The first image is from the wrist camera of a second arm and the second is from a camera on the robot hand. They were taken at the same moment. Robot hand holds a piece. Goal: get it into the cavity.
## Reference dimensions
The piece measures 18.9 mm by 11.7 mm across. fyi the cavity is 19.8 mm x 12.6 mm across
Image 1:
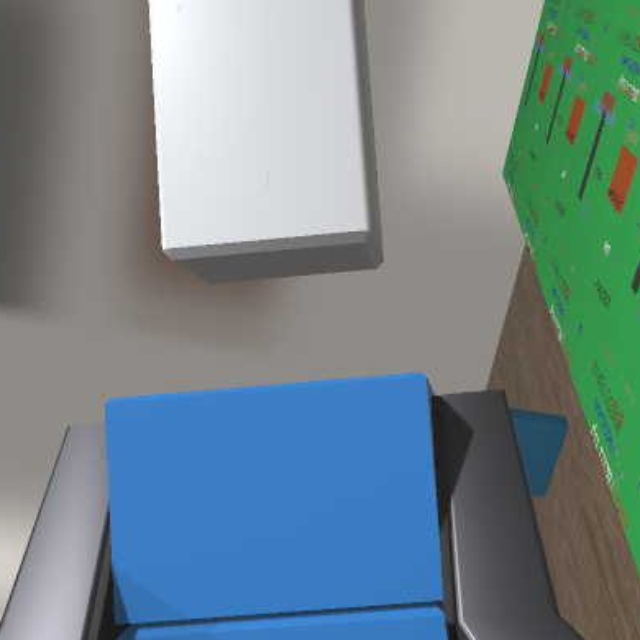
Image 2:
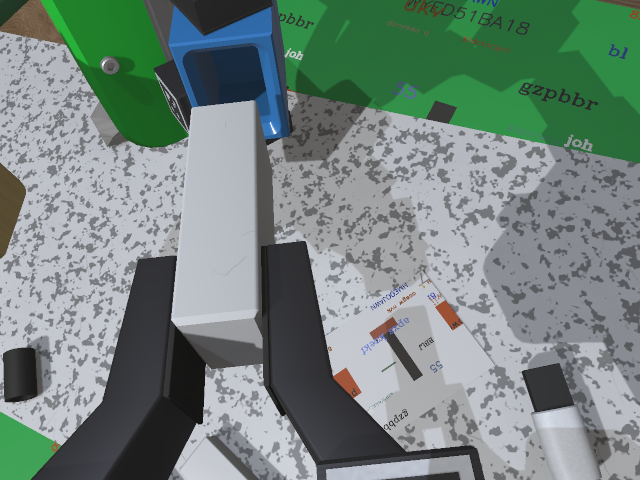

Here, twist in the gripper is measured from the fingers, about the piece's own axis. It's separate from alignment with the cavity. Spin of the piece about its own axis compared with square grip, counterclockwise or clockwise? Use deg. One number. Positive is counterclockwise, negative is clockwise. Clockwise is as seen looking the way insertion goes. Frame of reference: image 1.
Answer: 0
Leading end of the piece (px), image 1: (281, 264)
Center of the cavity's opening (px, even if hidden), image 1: (289, 394)
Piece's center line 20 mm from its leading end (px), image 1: (267, 63)
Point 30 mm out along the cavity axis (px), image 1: (269, 87)
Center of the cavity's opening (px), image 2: (235, 96)
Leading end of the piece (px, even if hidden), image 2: (234, 139)
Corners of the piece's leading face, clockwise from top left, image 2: (195, 107), (252, 100), (268, 166), (219, 172)
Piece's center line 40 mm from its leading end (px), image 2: (230, 331)
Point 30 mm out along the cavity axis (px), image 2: (233, 211)
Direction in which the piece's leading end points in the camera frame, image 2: [-0.08, -0.83, 0.55]
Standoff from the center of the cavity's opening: 12 mm
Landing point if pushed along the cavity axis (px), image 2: (235, 96)
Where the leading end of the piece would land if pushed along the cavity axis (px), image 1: (289, 394)
